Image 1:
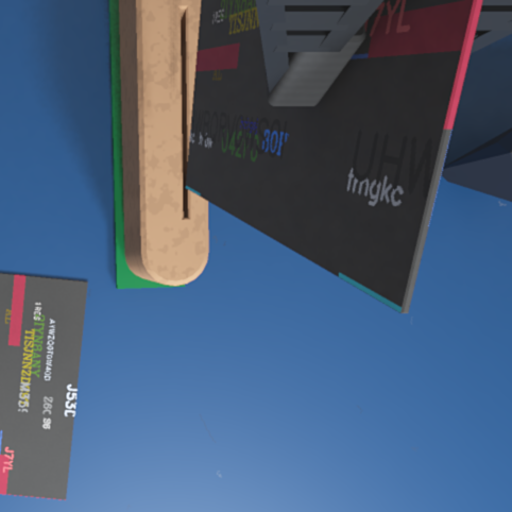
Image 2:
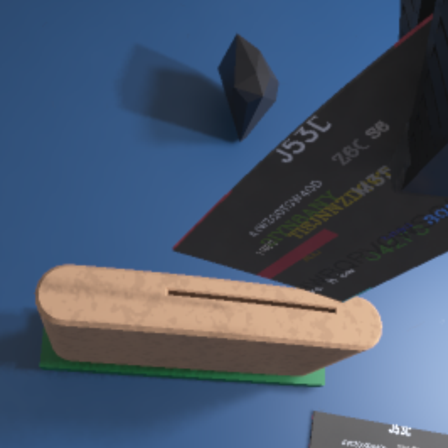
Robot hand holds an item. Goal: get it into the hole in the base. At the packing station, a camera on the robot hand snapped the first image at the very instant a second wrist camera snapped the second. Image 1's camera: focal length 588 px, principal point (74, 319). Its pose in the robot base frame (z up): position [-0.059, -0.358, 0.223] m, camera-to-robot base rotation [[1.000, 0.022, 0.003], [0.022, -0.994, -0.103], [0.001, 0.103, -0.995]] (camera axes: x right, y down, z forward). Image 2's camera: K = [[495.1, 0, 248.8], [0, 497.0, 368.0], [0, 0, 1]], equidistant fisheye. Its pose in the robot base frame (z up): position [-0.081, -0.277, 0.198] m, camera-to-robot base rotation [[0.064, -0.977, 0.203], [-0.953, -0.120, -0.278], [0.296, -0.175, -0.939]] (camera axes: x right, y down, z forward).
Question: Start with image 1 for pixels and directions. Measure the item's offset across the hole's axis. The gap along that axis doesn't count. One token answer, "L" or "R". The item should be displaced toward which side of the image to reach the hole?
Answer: R

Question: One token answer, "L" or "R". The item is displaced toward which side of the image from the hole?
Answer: L
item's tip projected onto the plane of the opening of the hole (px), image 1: (178, 96)
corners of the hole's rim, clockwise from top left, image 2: (170, 289), (333, 308), (333, 312), (170, 294)

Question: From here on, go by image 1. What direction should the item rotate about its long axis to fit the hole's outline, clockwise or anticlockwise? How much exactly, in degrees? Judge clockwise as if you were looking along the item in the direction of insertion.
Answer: 2° anticlockwise

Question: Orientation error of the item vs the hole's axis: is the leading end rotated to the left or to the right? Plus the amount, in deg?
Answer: 6° left

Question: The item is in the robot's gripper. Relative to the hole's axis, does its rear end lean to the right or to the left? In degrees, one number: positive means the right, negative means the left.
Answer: 6
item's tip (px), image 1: (197, 67)
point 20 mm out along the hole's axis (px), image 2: (278, 278)
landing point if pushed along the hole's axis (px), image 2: (241, 304)
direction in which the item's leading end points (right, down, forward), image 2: [-0.55, 0.24, 0.80]

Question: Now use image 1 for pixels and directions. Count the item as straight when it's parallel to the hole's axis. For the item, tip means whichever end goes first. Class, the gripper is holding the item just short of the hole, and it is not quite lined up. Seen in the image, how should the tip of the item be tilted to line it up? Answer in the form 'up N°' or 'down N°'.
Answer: down 16°
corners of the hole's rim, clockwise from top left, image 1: (180, 11), (186, 11), (188, 214), (183, 214)
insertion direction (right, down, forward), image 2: [-0.30, 0.18, 0.94]
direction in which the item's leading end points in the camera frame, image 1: [-0.10, -0.37, 0.92]
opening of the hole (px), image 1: (184, 114)
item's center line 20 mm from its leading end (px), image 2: (316, 245)
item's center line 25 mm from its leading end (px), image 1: (236, 64)
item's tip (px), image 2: (266, 277)

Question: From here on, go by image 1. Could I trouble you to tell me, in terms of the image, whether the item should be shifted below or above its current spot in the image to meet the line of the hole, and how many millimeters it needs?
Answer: Below, 5 mm

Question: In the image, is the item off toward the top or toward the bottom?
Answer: Top
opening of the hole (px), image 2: (256, 301)
